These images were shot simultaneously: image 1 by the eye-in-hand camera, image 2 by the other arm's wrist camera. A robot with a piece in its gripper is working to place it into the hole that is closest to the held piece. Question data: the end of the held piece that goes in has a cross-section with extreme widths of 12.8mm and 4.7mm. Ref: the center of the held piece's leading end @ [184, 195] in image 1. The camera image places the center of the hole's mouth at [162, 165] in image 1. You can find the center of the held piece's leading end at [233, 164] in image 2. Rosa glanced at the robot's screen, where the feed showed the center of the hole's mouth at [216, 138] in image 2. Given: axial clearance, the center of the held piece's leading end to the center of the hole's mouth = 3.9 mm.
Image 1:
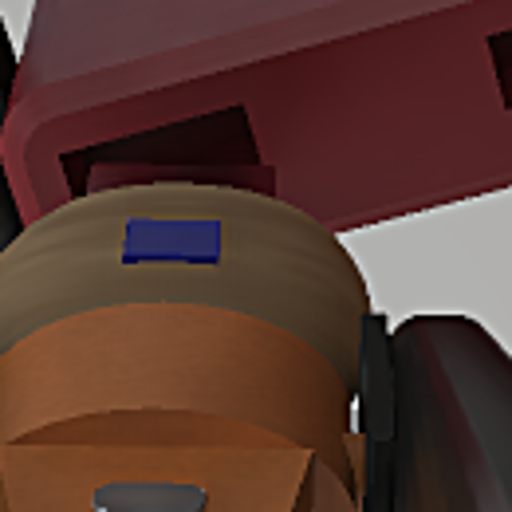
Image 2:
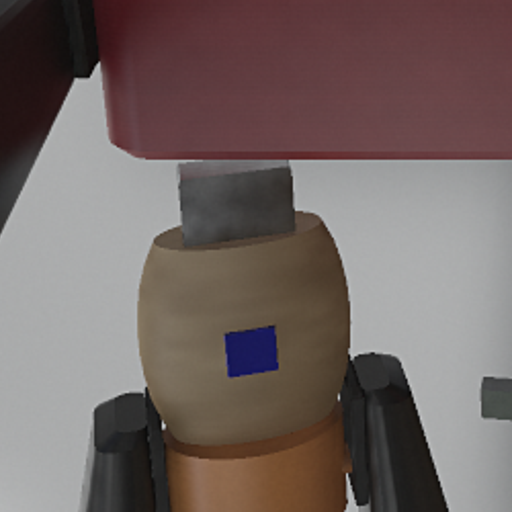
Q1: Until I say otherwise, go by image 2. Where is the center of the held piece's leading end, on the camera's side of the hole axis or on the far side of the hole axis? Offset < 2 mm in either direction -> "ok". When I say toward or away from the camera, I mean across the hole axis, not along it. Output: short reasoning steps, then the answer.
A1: Image 2: leading end at [233, 164], hole at [216, 138]
Image 1: leading end at [184, 195], hole at [162, 165]
Let g be the gap along the axis, d the offset away from image 2's camera, and s the offset to the right in image 2
s ≈ 1.6 mm
In image 2 it looks 3.3 mm out along the axis: 0.91 g - 0.41 d = 3.3
In image 1 it looks 1.9 mm out along the axis: 0.36 g + 0.92 d - 0.16 s = 1.9
Solving: g = 4.0 mm, d = 0.8 mm
=> ok
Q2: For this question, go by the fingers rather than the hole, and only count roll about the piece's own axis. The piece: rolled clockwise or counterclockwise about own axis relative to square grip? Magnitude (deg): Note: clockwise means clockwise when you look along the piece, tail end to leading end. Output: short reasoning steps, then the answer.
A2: Across its leading end, its midline runs from [179, 171] to [286, 158]
Square in the fingers, that would run from [179, 171] to [286, 158]
So it's rolled about 0°
=> 0 degrees
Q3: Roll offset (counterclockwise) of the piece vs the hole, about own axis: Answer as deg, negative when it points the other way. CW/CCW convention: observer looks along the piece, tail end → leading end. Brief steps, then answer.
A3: Across its leading end, its midline runs from [179, 171] to [286, 158]
Matched to the hole, that would run from [180, 164] to [285, 164]
So it's rolled about 17° clockwise
=> -17
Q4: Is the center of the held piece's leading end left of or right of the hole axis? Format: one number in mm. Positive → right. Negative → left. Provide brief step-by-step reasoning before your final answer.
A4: Leading end at [233, 164], hole at [216, 138]
Gap along the axis ≈ 3.9 mm
Pushed straight in, it lands at [230, 133]
Its miss has a component of 14.8 px right
Scale that way ≈ 8.98 px/mm
Offset = 14.8 / 8.98 = 1.6 mm
=> 1.6
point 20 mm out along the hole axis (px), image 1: [149, 276]
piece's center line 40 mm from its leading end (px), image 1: [161, 453]
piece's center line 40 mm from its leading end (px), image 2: [256, 454]
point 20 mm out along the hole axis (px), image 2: [229, 291]
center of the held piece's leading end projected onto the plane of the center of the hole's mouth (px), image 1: [185, 174]
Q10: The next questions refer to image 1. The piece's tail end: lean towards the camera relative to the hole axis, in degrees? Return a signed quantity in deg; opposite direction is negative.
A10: 0
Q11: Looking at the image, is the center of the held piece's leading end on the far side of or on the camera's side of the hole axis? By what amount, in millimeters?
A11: far side, 0.5 mm
